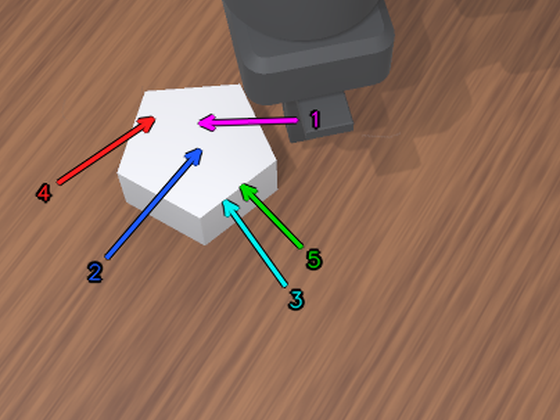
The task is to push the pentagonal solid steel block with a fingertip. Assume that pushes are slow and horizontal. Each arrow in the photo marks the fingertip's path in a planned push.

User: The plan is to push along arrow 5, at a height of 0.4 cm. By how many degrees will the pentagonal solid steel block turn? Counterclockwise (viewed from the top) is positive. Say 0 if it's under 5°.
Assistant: 10
